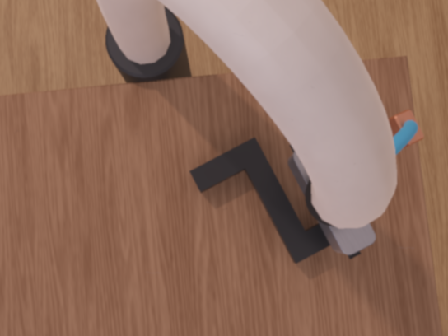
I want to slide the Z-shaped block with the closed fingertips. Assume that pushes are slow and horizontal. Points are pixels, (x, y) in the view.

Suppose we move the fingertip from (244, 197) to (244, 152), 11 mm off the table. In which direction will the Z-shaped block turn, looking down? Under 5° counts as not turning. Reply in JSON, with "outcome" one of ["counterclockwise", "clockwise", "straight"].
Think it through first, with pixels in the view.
In the view, it goes mostly up.
The center of mass is at (274, 200).
The push's line passes left of the center of mass.
Pushing up, left of the center of mass, turns it clockwise.
Answer: {"outcome": "clockwise"}
